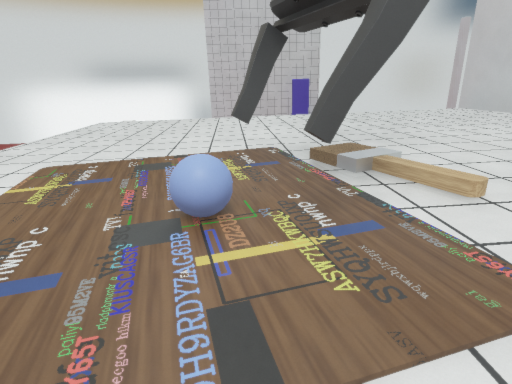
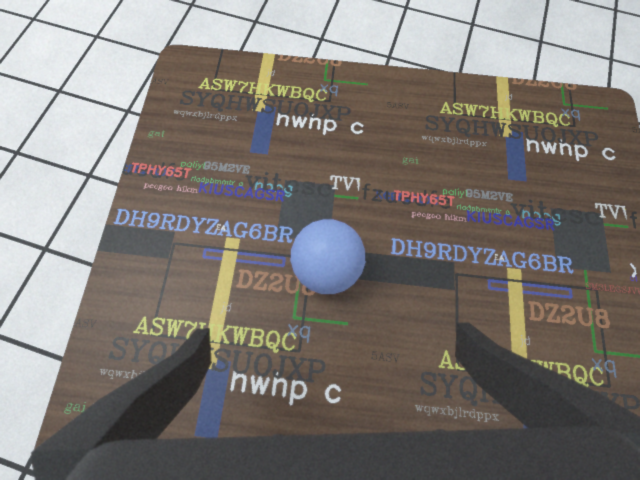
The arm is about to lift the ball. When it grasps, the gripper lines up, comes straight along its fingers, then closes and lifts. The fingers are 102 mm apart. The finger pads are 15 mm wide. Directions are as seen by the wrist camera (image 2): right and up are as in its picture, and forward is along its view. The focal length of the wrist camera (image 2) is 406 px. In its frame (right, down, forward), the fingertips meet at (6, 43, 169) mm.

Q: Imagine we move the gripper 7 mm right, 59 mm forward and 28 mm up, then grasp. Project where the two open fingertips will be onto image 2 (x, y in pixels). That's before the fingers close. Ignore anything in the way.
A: (252, 267) and (433, 264)

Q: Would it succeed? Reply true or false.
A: true

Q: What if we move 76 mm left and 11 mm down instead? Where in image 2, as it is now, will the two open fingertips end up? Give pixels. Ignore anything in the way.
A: (27, 372) and (275, 366)

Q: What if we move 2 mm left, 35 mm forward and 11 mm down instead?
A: (225, 349) and (428, 344)
